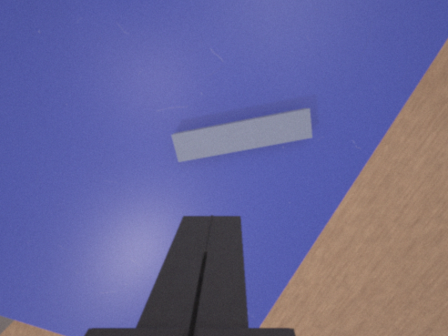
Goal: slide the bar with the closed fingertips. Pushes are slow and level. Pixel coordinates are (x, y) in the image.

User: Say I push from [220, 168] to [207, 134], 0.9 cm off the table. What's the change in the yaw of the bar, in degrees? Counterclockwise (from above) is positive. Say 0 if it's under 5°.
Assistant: -20
